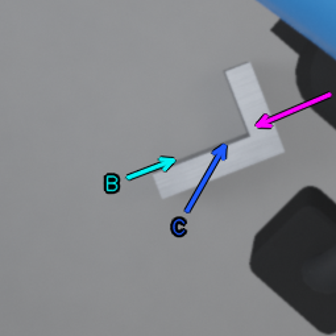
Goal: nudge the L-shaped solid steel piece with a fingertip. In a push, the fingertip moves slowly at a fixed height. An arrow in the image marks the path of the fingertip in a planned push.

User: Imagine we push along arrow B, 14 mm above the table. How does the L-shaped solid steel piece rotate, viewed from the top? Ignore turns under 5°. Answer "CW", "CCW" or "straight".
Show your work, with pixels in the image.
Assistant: The push goes from (128, 177) to (172, 160).
In the image, it goes mostly right.
The center of mass is at (228, 139).
The push's line passes through the center of mass.
Pushing right, through the center of mass, slides it with almost no turn.
Answer: straight
